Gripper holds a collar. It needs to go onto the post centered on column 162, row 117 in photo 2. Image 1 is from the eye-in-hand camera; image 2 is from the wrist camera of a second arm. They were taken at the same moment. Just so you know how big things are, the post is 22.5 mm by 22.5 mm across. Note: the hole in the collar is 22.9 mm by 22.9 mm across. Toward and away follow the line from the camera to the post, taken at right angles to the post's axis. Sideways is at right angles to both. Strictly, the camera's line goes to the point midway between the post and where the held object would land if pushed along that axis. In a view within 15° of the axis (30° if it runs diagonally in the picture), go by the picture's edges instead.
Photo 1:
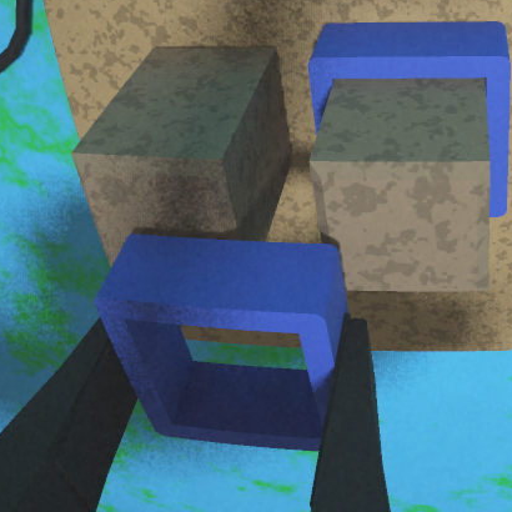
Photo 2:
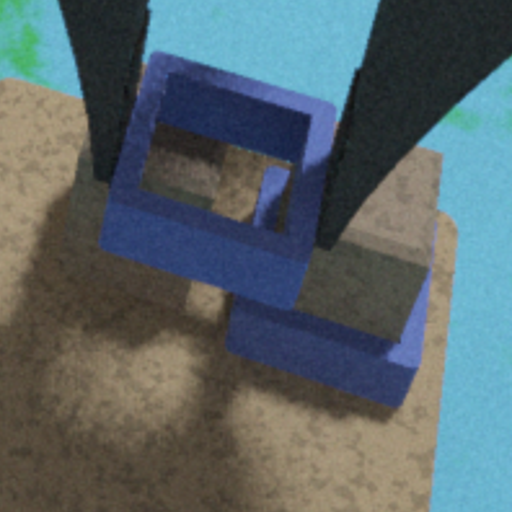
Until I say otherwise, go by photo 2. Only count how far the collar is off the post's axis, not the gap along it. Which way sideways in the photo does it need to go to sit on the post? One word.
left

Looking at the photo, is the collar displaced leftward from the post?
No

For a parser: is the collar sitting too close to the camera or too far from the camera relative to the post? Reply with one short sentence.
It is too close to the camera.

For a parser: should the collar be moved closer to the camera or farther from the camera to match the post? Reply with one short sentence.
It should be moved farther from the camera.

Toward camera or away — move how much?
14 mm away from the camera.
